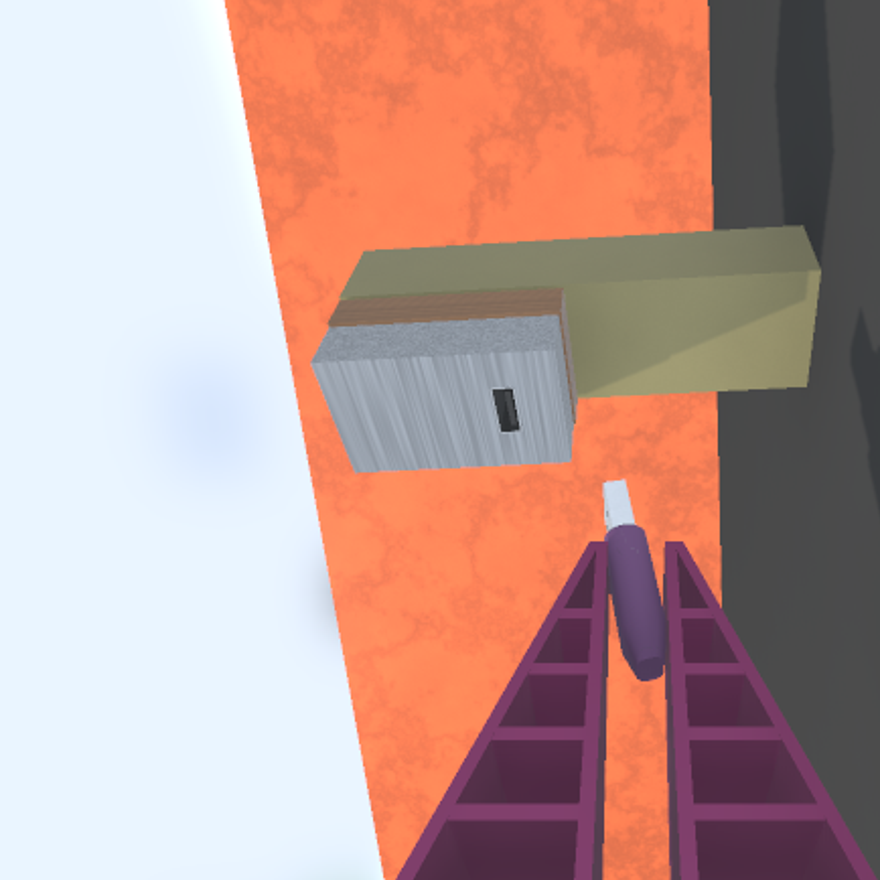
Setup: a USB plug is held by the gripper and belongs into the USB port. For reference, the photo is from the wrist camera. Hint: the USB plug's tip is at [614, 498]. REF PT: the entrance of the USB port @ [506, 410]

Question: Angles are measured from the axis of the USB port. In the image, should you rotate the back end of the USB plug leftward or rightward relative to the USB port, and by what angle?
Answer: Leftward, 11°
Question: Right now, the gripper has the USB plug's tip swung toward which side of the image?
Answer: Left
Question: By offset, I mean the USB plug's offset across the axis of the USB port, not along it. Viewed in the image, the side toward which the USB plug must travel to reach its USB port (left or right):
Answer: Left
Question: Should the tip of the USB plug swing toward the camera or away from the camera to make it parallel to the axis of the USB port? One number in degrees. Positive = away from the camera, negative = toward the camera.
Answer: 7
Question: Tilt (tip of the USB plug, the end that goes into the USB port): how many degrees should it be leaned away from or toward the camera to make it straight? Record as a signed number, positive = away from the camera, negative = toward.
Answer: 7°
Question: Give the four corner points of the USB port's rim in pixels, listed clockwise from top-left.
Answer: [491, 389], [512, 388], [520, 430], [501, 431]
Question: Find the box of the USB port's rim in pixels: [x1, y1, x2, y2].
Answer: [491, 388, 520, 431]
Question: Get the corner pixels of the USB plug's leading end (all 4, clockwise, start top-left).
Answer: [603, 481], [625, 478], [625, 515], [604, 517]
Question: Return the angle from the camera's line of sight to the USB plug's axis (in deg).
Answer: 52
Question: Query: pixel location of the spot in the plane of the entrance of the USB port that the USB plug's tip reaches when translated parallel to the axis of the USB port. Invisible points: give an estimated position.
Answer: [615, 412]
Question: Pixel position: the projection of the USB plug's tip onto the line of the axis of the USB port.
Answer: [490, 497]
